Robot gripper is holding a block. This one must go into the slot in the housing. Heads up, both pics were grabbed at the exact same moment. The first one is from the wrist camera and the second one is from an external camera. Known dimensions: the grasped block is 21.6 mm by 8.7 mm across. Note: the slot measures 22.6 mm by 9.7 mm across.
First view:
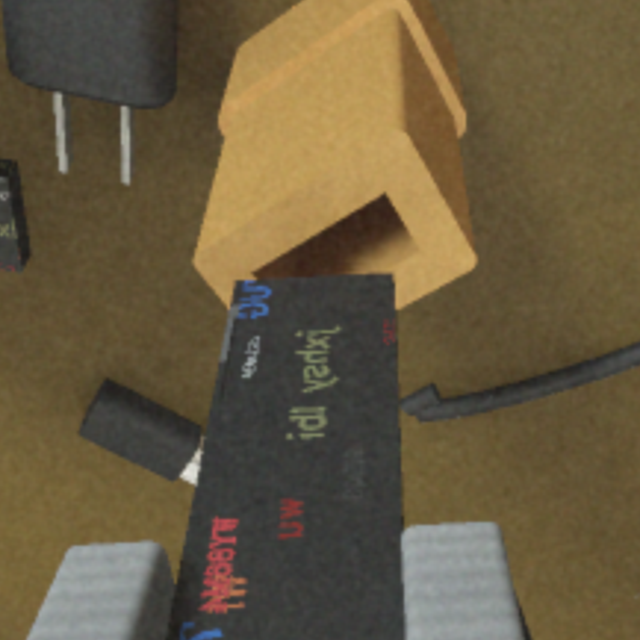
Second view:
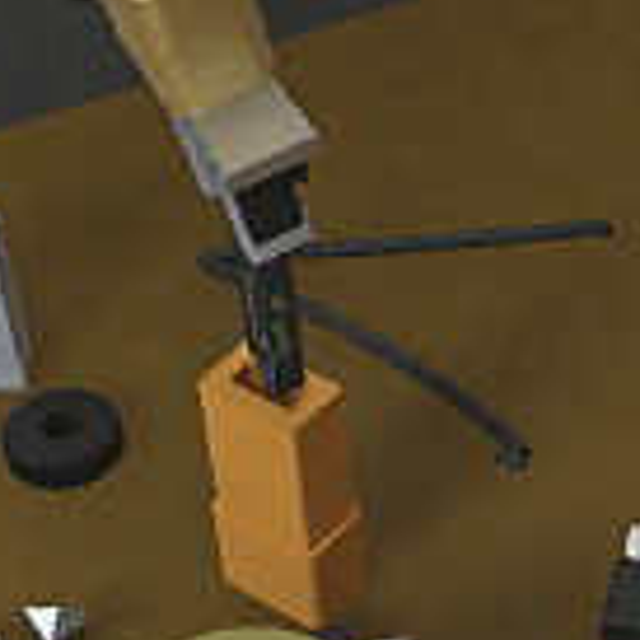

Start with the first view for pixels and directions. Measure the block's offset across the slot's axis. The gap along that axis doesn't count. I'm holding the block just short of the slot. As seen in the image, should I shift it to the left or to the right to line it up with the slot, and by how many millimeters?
To the right, 2.0 mm

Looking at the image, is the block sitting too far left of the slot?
Yes

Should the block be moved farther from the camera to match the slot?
No

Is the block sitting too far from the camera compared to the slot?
Yes

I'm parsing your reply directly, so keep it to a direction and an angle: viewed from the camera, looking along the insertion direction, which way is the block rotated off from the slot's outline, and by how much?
clockwise 28°

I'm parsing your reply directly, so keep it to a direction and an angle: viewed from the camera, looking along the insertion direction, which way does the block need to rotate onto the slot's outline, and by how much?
counterclockwise 28°
